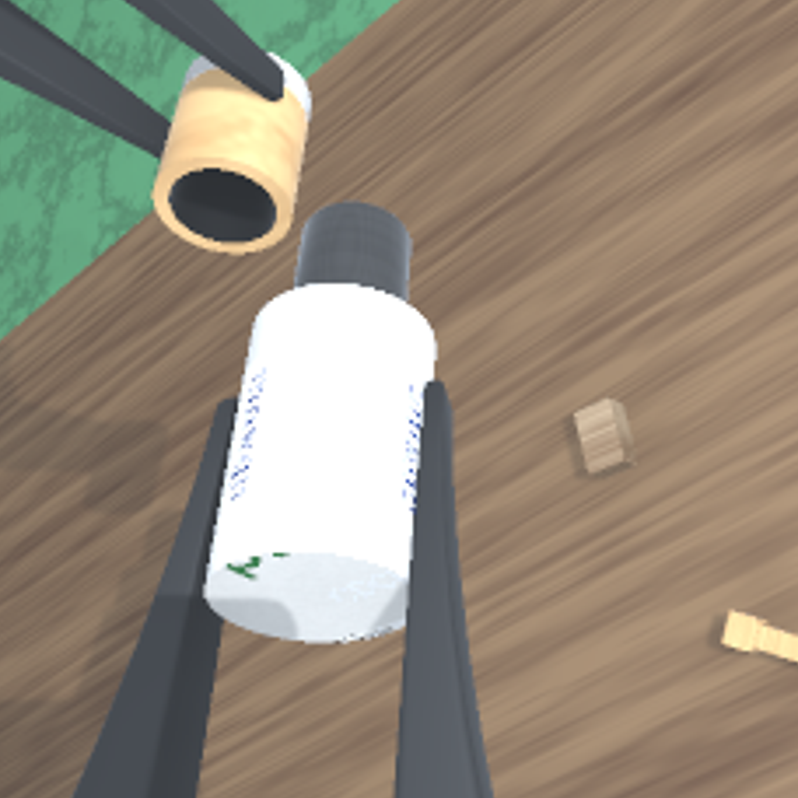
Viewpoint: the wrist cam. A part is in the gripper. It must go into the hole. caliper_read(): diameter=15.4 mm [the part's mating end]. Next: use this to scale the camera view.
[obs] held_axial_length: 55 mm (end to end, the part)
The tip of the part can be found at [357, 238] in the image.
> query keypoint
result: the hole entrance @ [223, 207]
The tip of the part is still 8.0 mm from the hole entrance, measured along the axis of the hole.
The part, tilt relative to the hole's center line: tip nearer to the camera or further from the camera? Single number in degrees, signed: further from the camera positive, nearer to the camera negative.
0.0
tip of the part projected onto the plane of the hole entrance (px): [362, 198]
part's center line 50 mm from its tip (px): [319, 558]
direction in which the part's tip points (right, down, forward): [-0.02, -0.79, 0.62]
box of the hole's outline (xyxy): [168, 168, 276, 243]

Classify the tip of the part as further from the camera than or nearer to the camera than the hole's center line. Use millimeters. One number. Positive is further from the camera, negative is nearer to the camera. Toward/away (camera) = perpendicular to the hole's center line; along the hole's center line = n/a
-7

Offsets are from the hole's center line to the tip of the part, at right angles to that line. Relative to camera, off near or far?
Near
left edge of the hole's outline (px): [168, 197]
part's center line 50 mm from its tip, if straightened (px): [319, 558]
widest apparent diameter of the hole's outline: 110 px
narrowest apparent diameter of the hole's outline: 72 px
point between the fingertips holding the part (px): [336, 399]
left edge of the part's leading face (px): [305, 228]
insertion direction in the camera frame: [-0.02, -0.79, 0.62]
